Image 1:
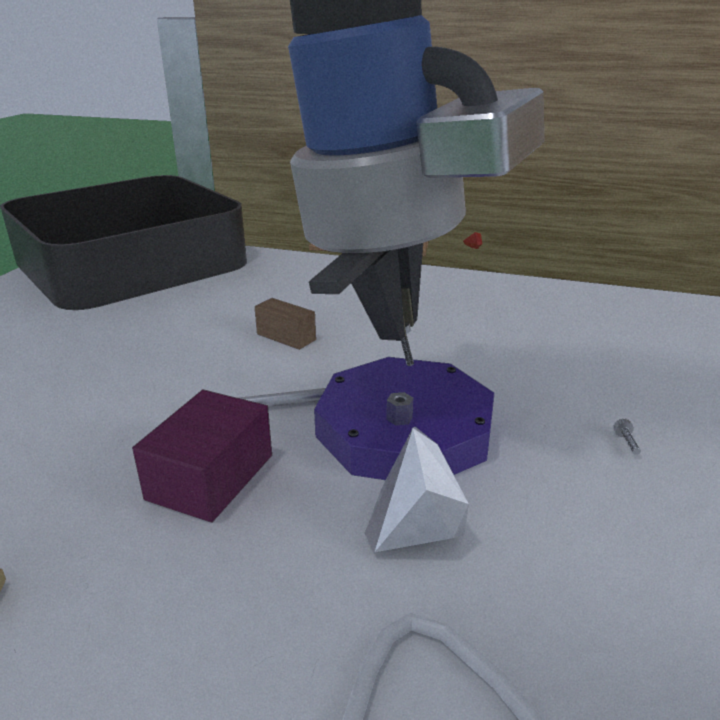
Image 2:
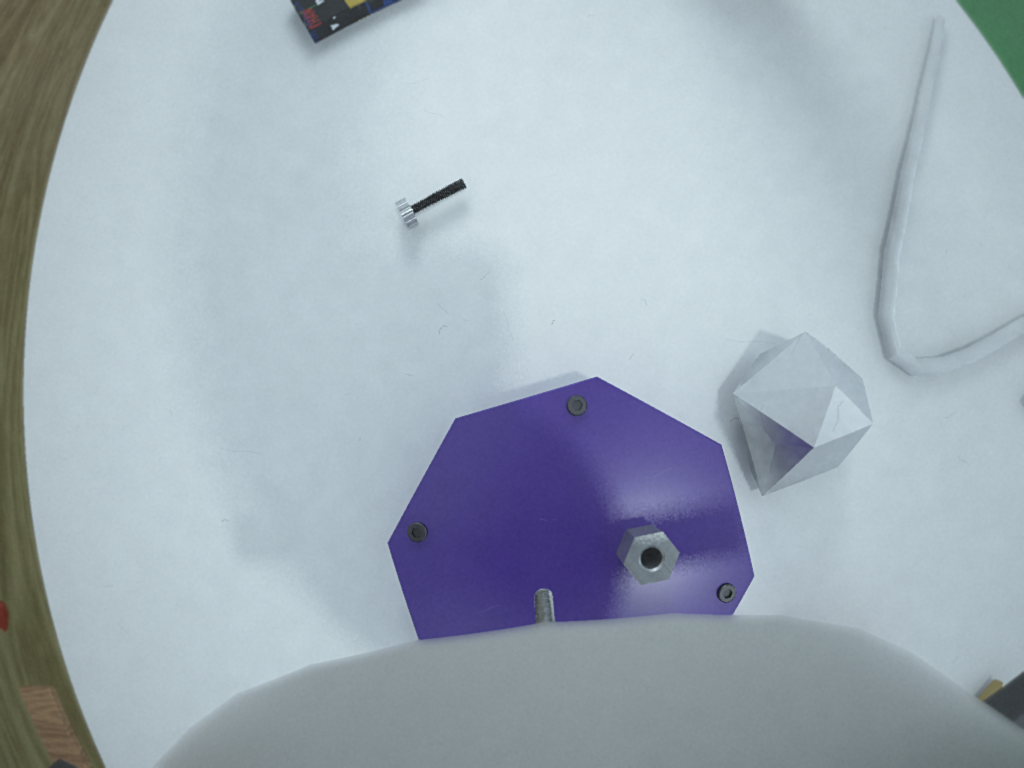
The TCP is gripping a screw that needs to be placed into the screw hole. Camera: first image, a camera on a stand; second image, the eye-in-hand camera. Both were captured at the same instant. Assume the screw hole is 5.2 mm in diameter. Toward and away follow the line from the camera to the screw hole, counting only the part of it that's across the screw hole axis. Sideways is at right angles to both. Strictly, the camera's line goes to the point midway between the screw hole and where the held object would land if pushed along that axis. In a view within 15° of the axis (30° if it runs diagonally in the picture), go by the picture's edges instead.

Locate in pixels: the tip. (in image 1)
x=410, y=364

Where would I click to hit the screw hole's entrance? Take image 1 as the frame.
x=400, y=399

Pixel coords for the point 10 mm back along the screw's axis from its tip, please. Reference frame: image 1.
x=406, y=347

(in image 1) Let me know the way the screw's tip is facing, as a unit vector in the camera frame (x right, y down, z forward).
[0.26, 0.89, 0.37]

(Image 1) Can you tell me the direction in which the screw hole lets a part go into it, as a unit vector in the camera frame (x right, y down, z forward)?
[0.01, 0.87, 0.49]

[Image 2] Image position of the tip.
x=543, y=595

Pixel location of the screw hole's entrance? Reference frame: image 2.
x=651, y=558

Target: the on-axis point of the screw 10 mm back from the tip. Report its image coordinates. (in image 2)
x=544, y=621

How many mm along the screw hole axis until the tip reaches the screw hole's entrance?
6 mm

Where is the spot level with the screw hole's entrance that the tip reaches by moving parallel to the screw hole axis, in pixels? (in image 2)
x=543, y=588

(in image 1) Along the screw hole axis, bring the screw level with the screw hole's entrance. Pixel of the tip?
x=410, y=373

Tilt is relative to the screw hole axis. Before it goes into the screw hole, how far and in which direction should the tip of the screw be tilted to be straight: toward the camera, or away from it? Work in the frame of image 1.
5° away from the camera

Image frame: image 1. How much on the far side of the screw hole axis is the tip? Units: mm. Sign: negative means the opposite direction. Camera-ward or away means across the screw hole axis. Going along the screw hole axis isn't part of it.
25

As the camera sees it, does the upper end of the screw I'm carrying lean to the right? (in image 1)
No

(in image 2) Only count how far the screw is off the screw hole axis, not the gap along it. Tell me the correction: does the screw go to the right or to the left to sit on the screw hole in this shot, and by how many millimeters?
To the right, 25 millimeters

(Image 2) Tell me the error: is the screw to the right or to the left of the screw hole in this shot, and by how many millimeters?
To the left, 25 millimeters
